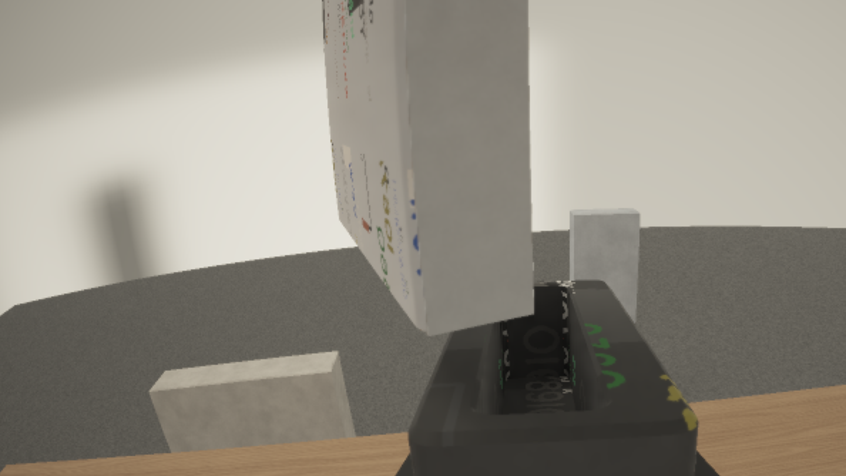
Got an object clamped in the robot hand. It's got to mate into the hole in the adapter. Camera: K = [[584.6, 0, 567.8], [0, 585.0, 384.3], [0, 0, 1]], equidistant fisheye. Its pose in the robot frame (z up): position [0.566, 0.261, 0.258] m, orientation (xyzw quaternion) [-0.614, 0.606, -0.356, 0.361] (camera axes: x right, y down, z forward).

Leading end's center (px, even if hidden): [406, 251]
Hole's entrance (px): [535, 325]
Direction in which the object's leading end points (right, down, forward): [0.00, 0.87, 0.49]
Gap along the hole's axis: 17.2 mm
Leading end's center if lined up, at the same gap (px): [532, 242]
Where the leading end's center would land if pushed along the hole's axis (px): [414, 333]
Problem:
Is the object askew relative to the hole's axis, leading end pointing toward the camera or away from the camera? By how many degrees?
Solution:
Away, 8°
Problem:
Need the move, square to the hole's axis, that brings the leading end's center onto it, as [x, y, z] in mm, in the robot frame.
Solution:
[3.6, -25.1, 0.1]
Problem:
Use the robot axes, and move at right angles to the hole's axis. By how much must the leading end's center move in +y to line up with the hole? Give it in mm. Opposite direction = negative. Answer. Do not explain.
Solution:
-25.1
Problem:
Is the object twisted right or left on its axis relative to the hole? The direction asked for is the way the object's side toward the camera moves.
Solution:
Right
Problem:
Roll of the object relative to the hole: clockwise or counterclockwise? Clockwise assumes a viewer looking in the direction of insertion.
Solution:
Counterclockwise
